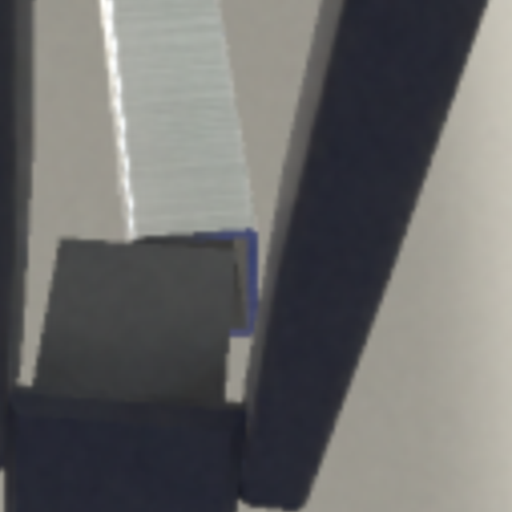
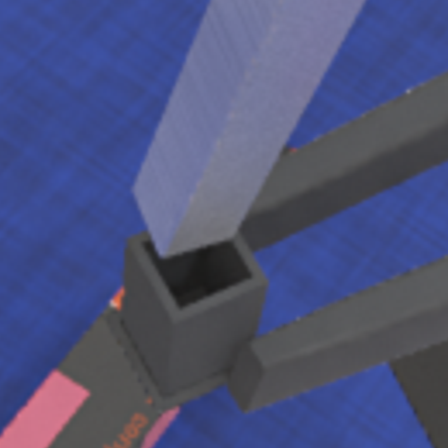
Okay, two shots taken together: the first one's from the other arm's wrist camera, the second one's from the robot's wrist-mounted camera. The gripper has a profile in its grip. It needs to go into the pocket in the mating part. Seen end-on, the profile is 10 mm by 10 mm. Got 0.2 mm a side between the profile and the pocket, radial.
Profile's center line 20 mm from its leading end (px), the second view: (220, 135)
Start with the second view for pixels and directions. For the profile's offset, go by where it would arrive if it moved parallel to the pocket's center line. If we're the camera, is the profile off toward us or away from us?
away from us
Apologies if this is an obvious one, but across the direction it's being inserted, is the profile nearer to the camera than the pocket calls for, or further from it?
further
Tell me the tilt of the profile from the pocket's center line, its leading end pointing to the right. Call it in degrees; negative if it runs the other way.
-9
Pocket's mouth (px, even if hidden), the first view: (142, 323)
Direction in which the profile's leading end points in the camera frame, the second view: [-0.33, 0.45, 0.83]
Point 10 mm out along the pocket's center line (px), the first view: (151, 256)
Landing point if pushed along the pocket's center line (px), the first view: (190, 332)
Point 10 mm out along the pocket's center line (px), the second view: (203, 219)
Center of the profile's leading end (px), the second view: (183, 211)
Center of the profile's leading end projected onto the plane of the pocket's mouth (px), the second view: (180, 237)
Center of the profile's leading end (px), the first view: (194, 288)
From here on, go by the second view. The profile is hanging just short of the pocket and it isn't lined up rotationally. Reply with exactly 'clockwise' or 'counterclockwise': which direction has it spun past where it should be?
clockwise
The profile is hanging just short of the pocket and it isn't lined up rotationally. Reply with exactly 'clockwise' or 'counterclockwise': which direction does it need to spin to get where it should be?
counterclockwise
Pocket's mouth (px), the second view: (197, 260)
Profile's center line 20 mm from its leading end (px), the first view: (176, 144)
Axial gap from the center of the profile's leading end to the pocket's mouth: 6.5 mm
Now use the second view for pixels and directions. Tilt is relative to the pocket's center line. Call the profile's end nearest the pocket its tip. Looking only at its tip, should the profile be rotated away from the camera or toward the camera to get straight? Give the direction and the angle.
Toward the camera, 4°
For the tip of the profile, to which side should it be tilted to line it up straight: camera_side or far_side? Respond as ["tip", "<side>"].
["tip", "camera_side"]
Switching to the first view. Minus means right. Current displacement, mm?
-3.7 mm
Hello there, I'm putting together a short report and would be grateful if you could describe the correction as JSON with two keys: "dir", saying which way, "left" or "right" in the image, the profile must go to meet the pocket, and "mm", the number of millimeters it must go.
{"dir": "left", "mm": 3.7}
